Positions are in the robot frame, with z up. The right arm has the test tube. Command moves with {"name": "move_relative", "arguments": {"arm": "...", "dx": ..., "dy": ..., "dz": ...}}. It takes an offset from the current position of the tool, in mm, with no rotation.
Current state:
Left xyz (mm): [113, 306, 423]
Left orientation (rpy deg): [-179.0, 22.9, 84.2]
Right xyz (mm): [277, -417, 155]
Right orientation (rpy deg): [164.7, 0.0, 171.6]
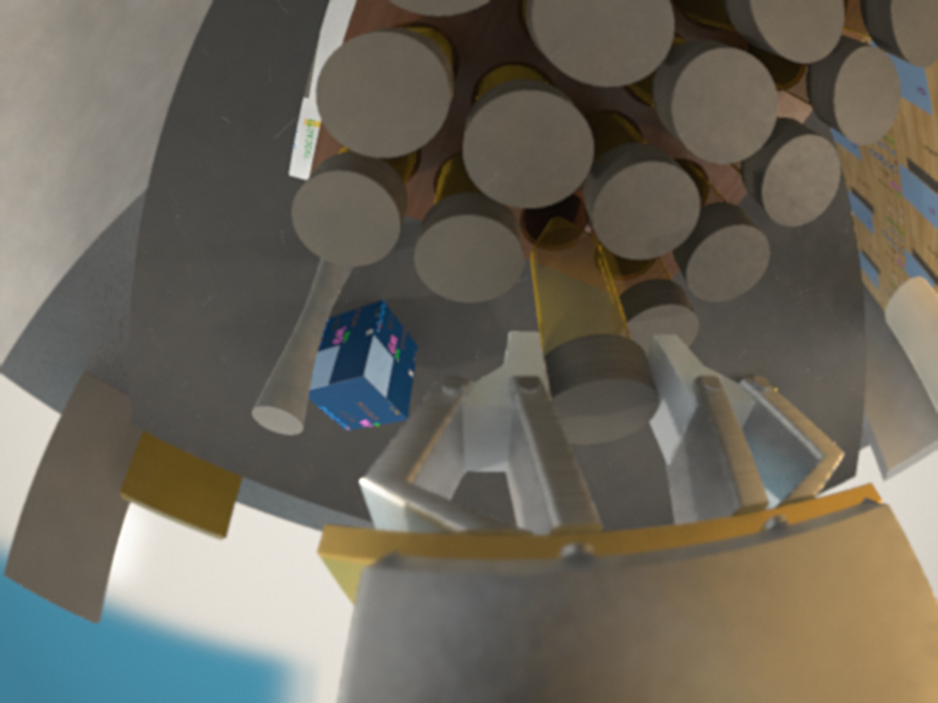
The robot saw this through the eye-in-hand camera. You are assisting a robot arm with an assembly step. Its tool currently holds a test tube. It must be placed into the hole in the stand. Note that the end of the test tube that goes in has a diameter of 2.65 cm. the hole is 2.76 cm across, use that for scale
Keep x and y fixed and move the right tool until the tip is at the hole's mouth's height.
{"name": "move_relative", "arguments": {"arm": "right", "dx": 0, "dy": 0, "dz": -2}}

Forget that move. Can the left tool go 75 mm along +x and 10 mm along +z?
{"name": "move_relative", "arguments": {"arm": "left", "dx": 75, "dy": 0, "dz": 10}}
